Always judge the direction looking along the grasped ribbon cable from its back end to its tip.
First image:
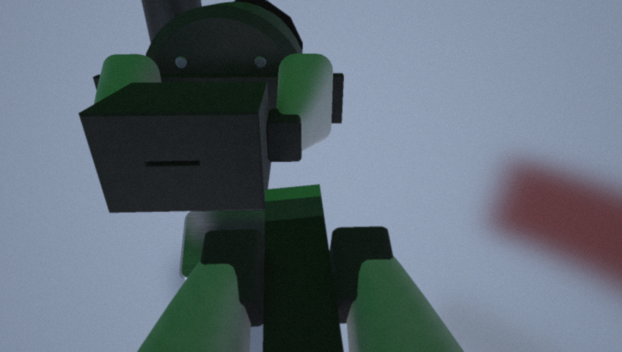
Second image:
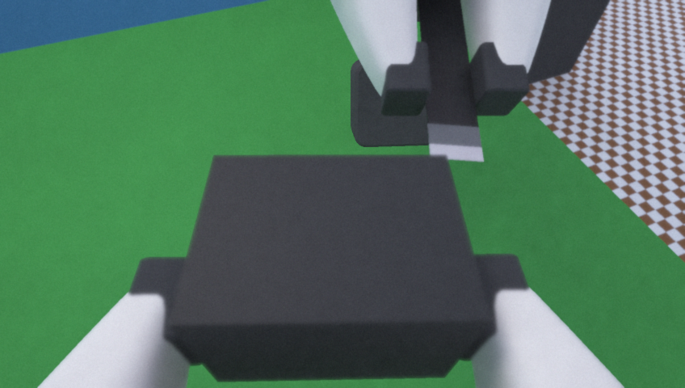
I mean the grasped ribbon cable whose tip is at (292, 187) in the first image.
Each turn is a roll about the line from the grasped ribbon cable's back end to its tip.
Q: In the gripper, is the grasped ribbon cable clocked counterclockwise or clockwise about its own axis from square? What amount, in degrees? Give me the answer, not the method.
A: 4 degrees counterclockwise
